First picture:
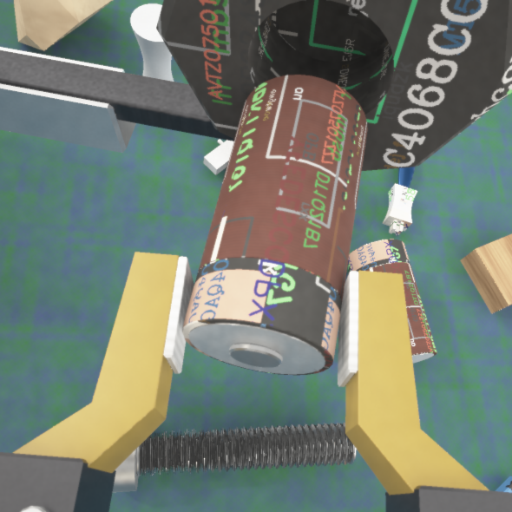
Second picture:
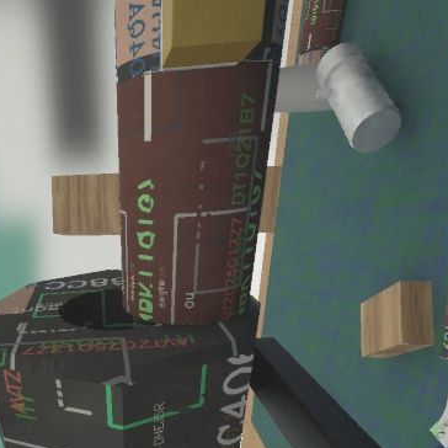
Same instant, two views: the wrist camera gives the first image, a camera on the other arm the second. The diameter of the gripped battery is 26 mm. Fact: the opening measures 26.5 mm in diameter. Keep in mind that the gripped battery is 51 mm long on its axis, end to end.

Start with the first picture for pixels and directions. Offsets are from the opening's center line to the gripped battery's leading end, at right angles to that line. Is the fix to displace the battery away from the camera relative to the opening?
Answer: No
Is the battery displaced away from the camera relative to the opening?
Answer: Yes
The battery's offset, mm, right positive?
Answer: -0.7 mm
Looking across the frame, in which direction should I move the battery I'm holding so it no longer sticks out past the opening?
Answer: To the right.
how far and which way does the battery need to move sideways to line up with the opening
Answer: 0.7 mm right
